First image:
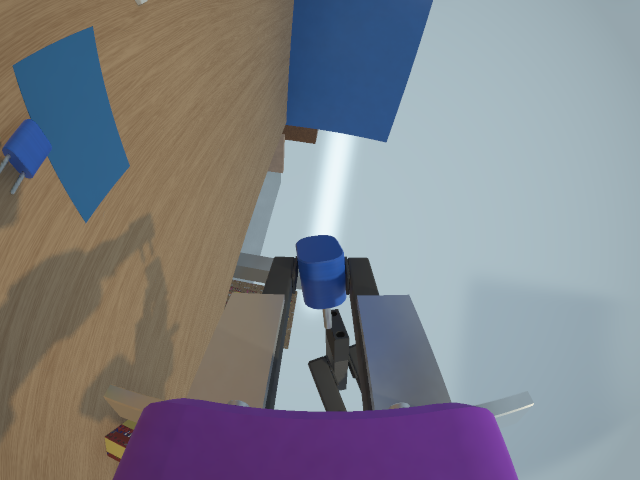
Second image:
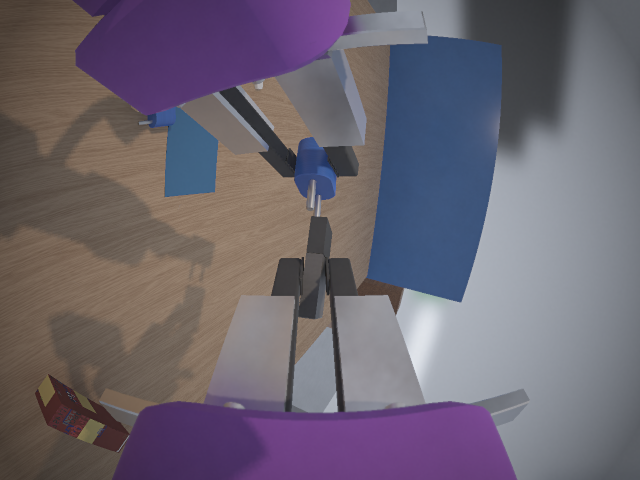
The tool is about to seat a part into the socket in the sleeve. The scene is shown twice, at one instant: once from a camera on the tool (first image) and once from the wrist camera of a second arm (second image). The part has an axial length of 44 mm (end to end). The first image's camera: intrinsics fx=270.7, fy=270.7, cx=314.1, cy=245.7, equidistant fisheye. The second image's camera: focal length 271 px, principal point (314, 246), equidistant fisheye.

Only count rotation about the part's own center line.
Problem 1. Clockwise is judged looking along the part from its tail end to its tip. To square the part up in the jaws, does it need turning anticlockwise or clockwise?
Clockwise
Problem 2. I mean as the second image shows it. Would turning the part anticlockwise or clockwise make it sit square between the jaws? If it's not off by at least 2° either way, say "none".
Anticlockwise
